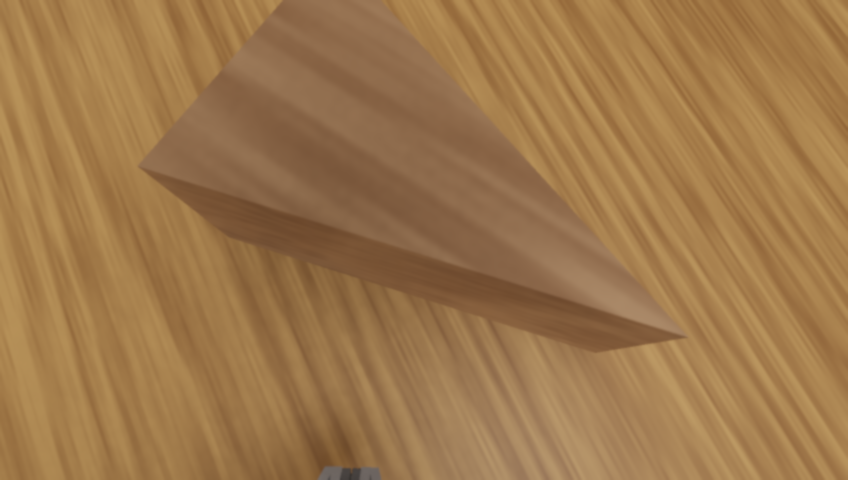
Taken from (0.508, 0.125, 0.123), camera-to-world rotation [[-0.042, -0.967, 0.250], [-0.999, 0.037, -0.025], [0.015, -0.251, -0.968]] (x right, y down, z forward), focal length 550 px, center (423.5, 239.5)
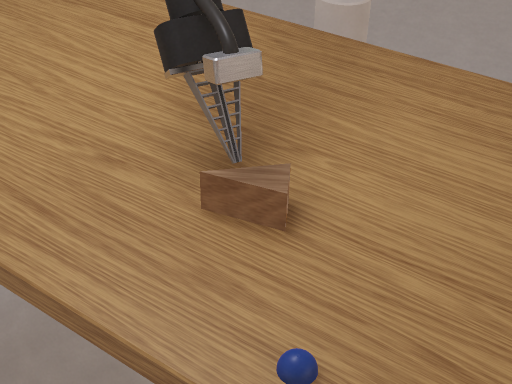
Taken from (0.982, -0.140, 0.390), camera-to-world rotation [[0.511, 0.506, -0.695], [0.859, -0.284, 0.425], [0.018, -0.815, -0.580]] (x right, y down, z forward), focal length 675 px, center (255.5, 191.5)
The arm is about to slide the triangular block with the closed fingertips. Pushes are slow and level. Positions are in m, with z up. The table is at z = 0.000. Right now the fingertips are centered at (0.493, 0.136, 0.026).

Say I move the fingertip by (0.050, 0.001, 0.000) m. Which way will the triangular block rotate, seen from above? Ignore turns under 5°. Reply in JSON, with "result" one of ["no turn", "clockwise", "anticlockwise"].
{"result": "clockwise"}

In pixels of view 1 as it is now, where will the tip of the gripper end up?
(343, 187)

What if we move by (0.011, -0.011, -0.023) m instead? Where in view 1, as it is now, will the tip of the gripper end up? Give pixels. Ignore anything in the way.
(418, 400)

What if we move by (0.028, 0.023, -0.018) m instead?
(247, 323)
